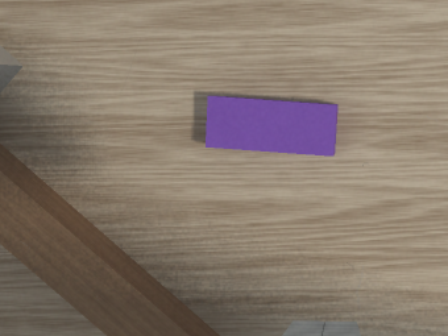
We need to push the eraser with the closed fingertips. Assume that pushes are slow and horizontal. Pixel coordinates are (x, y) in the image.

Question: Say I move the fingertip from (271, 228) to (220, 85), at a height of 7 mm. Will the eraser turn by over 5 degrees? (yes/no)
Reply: yes

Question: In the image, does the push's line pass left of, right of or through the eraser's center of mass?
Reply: Left of it

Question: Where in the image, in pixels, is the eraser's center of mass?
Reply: (272, 125)

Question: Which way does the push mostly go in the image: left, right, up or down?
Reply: up
